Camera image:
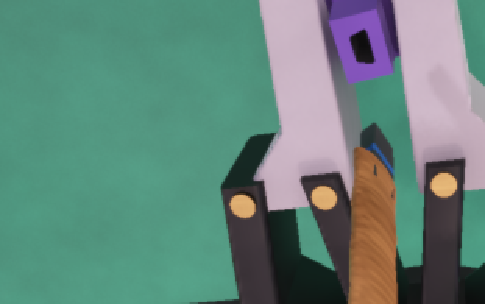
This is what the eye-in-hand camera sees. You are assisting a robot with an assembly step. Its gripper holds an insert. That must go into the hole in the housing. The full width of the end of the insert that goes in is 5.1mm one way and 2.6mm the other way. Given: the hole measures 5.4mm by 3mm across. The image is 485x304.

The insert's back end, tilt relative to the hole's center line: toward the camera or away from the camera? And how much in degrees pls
Away, 9°
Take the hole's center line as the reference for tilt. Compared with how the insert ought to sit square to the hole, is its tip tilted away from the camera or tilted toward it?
Toward it
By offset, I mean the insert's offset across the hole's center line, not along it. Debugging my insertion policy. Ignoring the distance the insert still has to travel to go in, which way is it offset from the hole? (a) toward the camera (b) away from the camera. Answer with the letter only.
a
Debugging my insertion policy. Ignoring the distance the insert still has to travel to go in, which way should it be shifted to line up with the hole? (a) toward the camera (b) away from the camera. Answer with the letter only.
b
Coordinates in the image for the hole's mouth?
[361, 48]
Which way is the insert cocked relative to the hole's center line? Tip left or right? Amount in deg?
Left, 3°
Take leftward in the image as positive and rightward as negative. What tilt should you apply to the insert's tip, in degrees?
-3°
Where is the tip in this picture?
[376, 139]
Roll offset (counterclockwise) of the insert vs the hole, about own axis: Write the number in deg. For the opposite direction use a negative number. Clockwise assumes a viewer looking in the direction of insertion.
+14
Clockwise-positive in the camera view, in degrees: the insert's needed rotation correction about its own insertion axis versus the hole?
14°
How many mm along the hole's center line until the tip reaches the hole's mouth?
27 mm
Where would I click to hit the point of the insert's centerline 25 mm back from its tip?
[373, 291]
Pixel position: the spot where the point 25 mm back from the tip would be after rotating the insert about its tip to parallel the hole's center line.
[366, 264]
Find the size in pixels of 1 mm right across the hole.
6.5
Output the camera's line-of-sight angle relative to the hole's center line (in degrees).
24°
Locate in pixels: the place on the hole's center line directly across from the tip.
[350, 140]
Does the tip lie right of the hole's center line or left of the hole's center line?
Right
